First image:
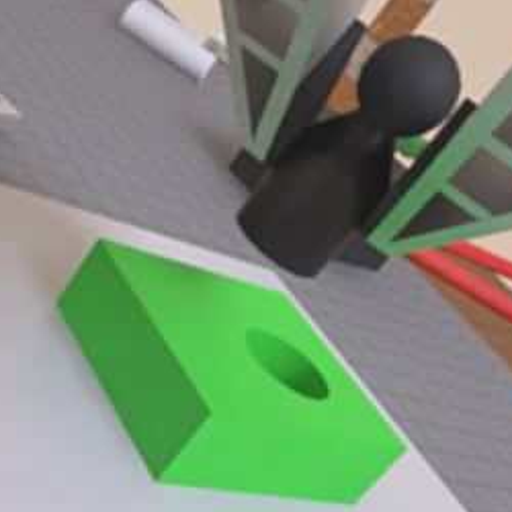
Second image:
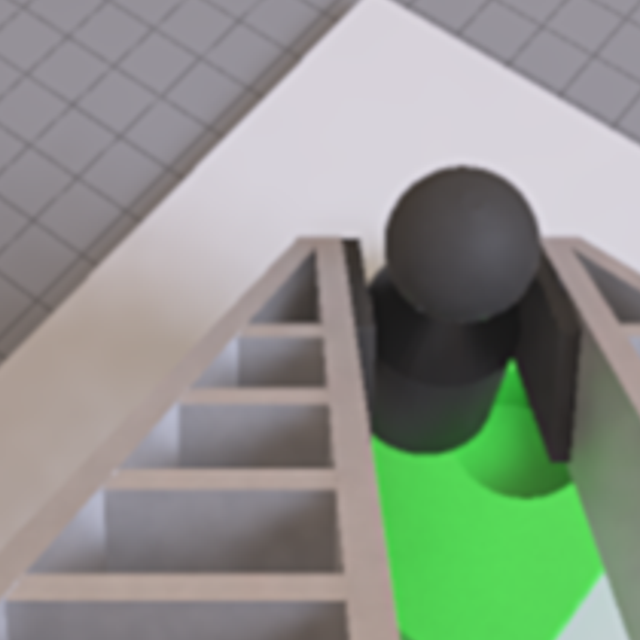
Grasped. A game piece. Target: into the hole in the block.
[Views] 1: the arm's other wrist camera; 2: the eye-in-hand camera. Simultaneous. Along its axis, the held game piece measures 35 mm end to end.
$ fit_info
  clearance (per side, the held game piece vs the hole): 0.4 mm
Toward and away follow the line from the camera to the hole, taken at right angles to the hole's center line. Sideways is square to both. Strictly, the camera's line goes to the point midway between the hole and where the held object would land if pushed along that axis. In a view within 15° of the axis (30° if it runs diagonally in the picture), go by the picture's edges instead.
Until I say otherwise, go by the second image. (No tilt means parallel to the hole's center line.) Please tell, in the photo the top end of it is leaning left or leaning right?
right
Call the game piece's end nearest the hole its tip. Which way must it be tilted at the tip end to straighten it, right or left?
right
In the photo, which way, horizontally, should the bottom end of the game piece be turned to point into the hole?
Right
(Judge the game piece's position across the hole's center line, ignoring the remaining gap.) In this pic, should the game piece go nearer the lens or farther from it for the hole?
Farther
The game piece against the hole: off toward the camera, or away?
toward the camera
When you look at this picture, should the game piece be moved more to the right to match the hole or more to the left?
right
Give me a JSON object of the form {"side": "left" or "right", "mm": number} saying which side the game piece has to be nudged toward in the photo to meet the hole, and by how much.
{"side": "right", "mm": 11.4}
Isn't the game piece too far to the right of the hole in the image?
No
